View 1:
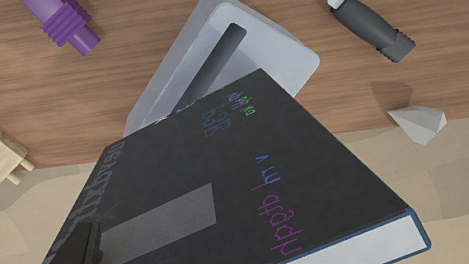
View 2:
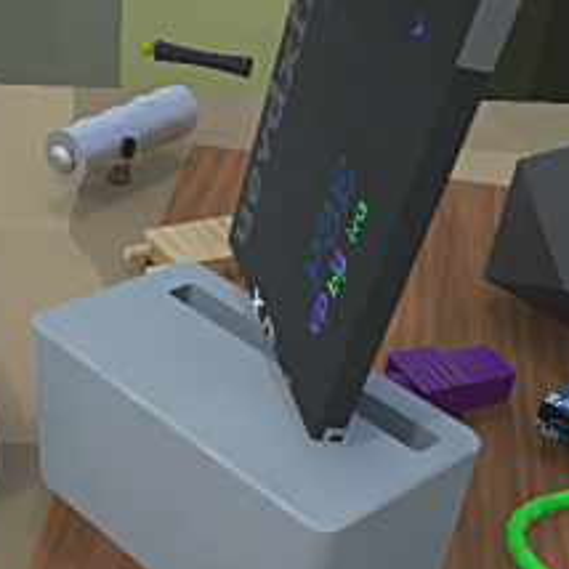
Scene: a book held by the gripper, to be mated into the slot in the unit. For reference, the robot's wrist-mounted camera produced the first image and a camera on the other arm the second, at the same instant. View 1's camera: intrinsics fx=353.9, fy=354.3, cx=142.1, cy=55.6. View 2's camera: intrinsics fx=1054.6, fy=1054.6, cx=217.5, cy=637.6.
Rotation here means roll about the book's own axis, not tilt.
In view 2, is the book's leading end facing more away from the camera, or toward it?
Away
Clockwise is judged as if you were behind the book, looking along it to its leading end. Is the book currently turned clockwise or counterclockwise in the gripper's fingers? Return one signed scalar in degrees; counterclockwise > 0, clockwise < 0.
28.1
